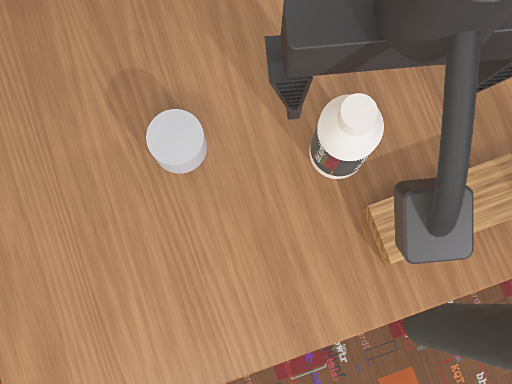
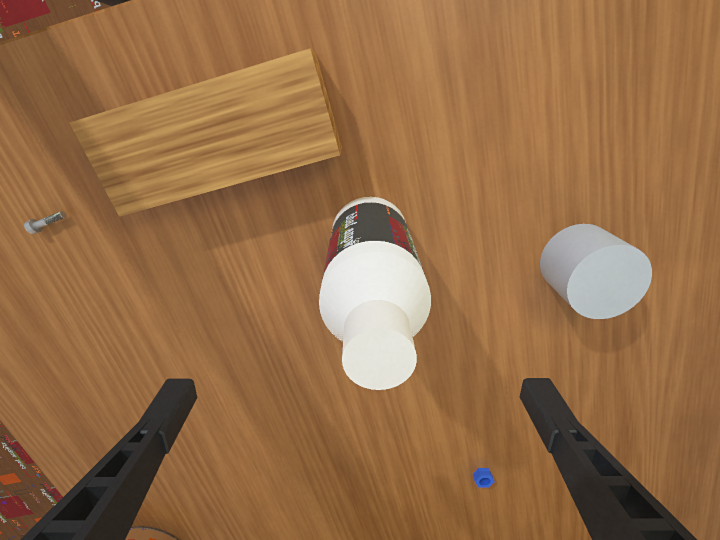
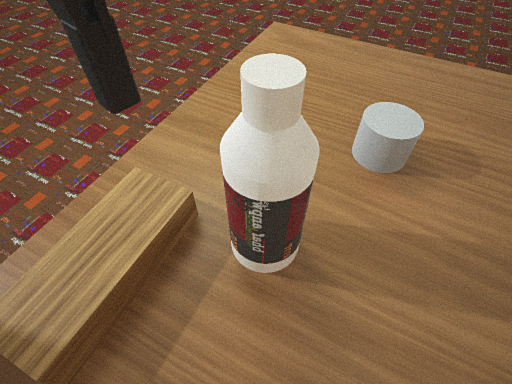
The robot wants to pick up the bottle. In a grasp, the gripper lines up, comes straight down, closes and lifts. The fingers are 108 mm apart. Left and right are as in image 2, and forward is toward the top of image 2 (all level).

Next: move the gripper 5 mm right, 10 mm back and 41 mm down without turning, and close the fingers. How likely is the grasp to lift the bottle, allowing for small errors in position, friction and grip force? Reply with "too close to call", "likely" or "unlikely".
too close to call

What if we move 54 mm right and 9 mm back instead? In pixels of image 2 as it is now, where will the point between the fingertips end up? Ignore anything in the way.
(516, 408)

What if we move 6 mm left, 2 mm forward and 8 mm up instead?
(339, 400)

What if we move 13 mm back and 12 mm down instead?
(358, 394)

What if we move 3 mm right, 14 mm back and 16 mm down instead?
(366, 388)
